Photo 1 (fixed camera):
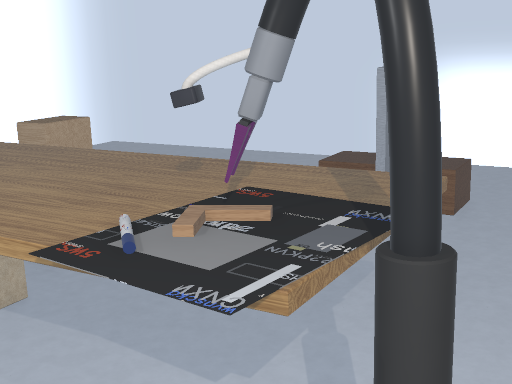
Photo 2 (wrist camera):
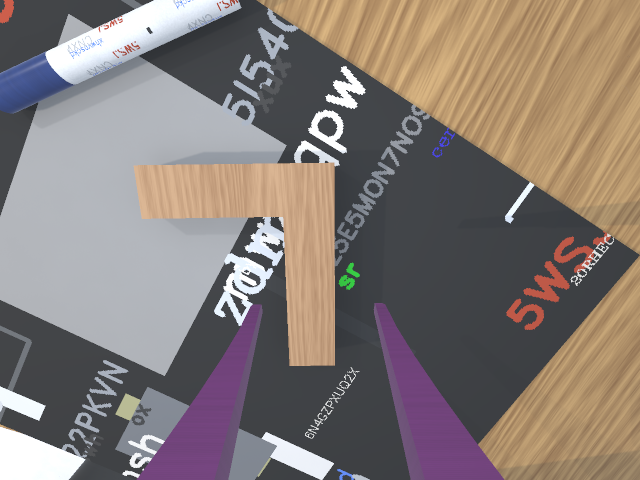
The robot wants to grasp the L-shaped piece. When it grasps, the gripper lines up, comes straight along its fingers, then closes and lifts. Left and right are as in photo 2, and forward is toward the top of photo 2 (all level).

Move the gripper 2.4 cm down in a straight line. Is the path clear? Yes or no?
Yes

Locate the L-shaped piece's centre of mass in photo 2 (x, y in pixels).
(275, 239)
